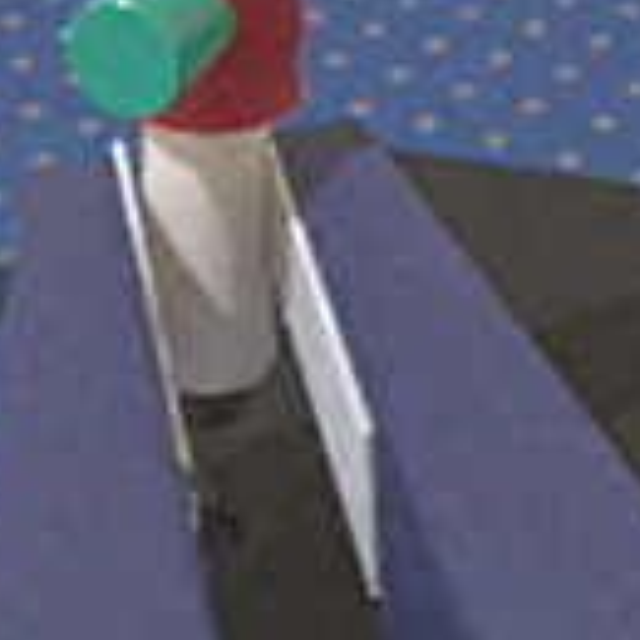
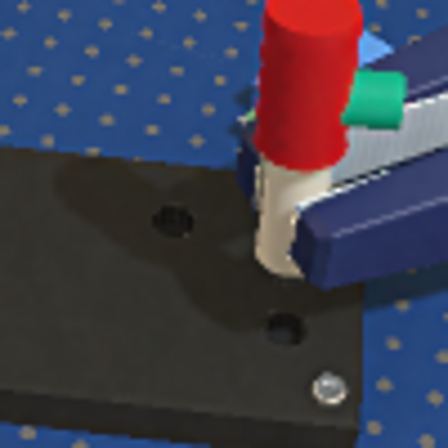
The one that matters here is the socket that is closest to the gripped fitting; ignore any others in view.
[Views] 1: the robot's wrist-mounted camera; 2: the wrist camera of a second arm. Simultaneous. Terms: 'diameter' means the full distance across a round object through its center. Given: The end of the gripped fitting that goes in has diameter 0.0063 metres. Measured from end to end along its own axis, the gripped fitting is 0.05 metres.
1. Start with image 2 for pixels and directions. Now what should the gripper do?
Swing the gripped fitting's rear end 3 degrees right and 4 degrees toward the camera, pivoting on its tip. Shift the gripped fitting 1.3 mm right and 1.2 mm toward the camera. Then push it straight in.
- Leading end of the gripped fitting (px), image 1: (206, 405)
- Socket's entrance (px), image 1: (198, 531)
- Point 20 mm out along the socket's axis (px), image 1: (173, 322)
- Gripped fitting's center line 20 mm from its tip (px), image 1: (207, 178)
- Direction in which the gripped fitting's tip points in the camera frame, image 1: [0.00, 0.88, 0.47]
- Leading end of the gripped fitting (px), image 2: (287, 274)
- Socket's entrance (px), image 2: (285, 327)
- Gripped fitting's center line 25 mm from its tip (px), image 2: (300, 152)
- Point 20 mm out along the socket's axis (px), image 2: (301, 247)
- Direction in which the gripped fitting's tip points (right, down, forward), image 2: [-0.02, 0.65, 0.76]
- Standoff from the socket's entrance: 11.8 mm
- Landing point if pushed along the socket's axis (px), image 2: (279, 319)
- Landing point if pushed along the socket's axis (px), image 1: (219, 525)
